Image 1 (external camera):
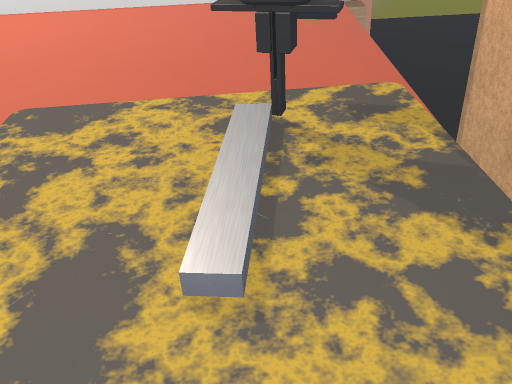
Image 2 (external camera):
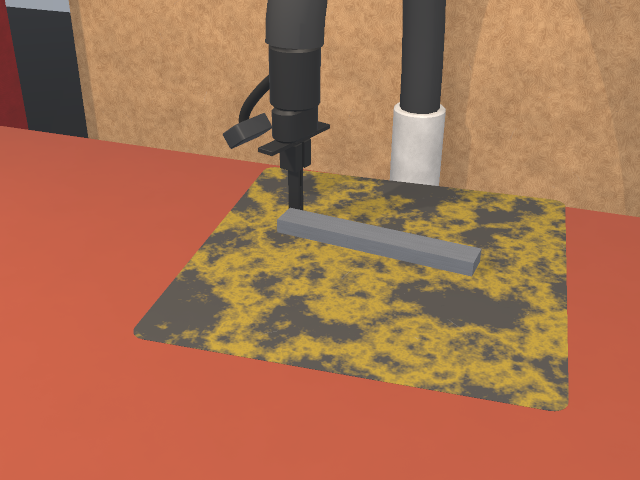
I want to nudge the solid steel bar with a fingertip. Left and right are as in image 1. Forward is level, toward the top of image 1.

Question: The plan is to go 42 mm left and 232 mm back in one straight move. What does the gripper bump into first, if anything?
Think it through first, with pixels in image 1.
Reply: Path of the gripper's tip: (278, 112) to (224, 268)
Height above the table: 11 mm to 11 mm
After 10 mm, a finger hits the solid steel bar at (269, 112).
Answer: The solid steel bar
